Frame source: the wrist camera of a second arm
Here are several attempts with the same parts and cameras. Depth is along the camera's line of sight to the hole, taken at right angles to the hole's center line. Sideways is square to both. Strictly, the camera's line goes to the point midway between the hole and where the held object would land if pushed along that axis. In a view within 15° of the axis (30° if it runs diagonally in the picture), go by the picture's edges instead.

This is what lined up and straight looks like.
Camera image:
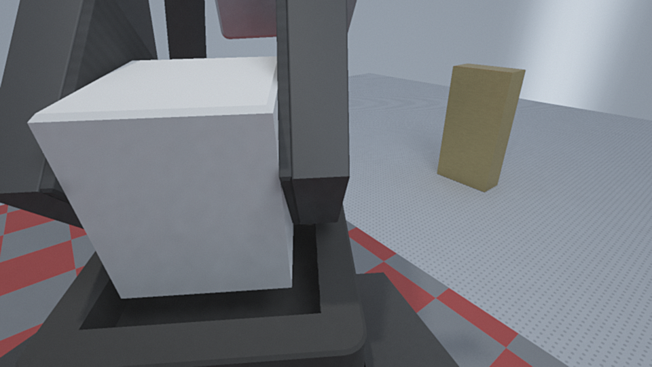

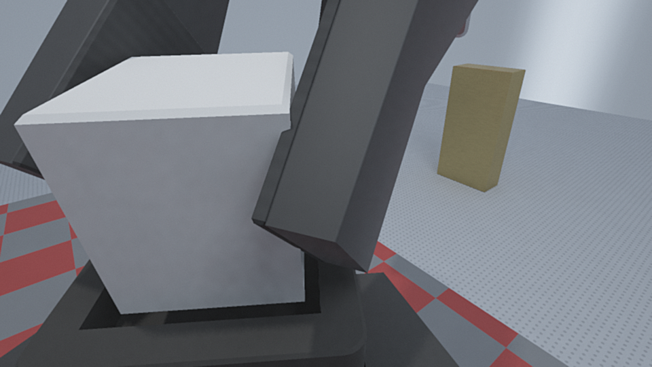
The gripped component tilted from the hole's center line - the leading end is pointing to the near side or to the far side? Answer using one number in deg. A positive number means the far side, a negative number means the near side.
0.1
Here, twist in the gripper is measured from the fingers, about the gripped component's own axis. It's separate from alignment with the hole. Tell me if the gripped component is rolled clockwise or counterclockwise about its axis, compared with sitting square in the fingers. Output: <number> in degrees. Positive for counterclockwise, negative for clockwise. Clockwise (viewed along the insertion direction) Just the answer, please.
24.3

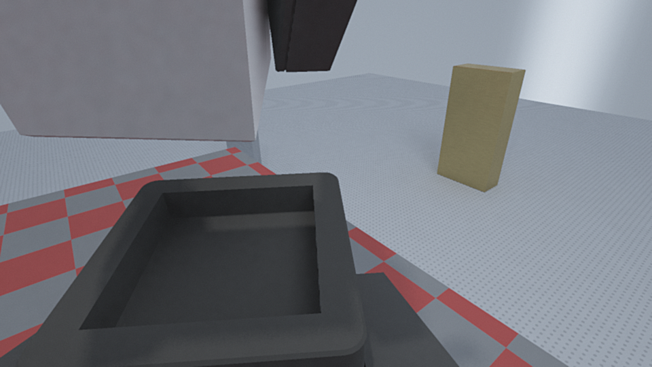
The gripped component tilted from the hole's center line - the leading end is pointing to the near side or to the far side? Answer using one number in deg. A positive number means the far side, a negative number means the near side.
9.5

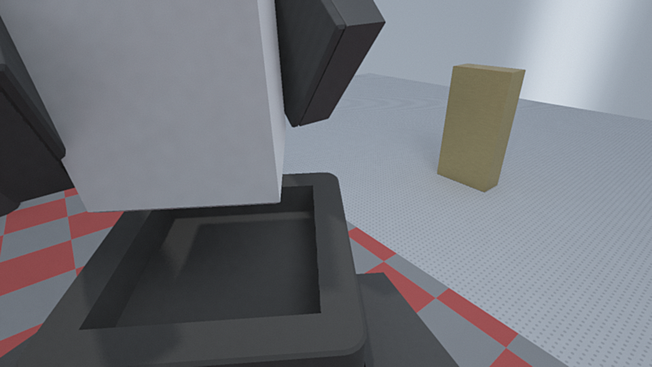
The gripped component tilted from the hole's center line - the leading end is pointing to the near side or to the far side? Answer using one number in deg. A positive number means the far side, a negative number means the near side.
0.0
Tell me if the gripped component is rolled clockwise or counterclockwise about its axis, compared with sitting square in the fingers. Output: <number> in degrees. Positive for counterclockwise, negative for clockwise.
-30.1

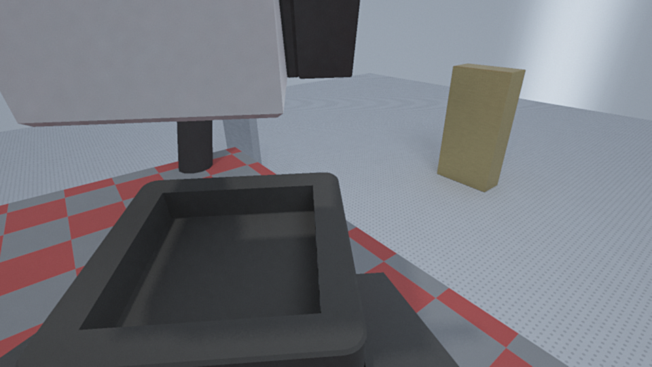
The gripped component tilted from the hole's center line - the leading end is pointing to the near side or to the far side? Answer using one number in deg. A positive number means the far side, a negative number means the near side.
0.0

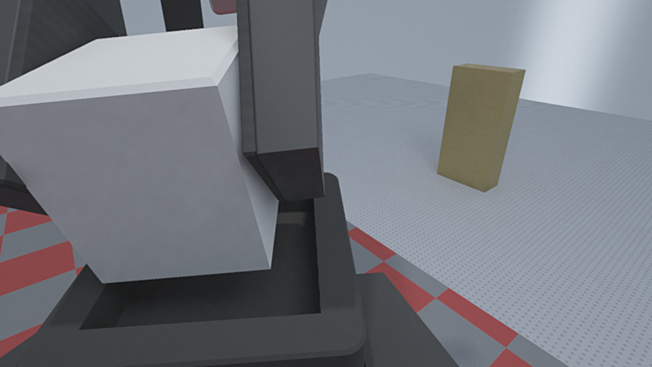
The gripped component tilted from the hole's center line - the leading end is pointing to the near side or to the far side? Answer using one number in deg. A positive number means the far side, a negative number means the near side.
2.2
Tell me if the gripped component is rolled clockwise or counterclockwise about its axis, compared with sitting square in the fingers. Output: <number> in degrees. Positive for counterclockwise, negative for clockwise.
-2.0

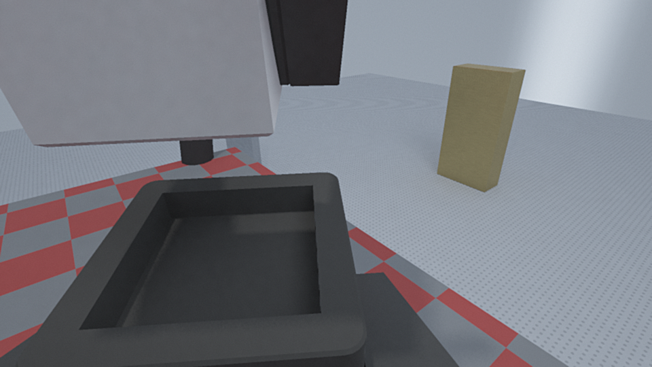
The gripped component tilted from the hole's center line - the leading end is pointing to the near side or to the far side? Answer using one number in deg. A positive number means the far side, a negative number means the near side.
0.5

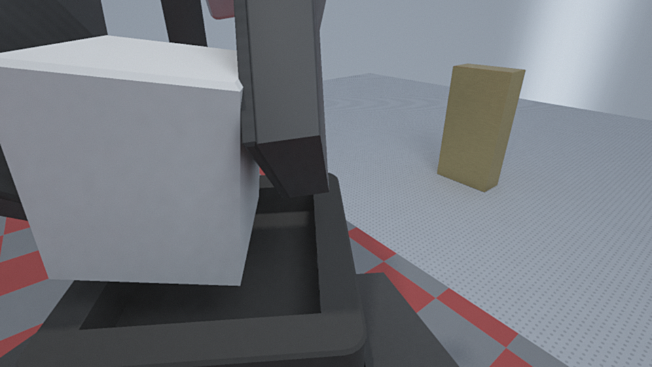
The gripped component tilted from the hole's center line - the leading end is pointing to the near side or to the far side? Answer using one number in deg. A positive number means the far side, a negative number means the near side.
-0.8
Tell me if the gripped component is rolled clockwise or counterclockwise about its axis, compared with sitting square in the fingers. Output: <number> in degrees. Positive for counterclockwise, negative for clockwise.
0.9
